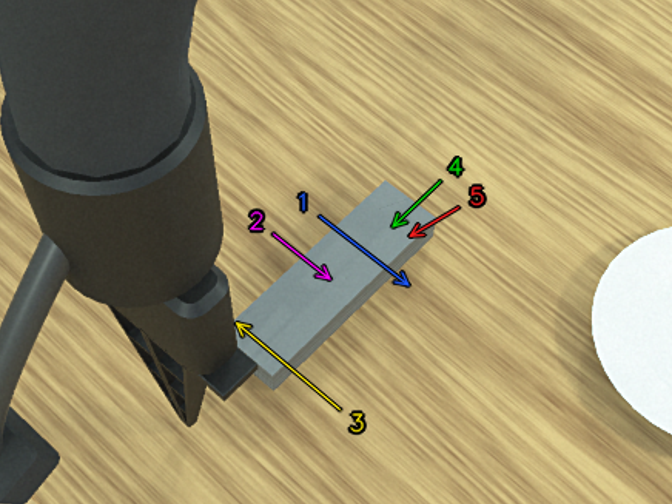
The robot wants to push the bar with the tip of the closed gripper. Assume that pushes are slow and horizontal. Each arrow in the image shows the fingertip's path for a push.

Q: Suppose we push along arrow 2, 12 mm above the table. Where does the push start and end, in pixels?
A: From (273, 234) to (329, 278)

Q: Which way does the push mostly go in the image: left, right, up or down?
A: right

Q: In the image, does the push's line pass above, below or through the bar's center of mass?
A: Through it

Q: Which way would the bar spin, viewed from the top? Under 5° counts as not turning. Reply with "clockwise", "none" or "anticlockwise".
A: none
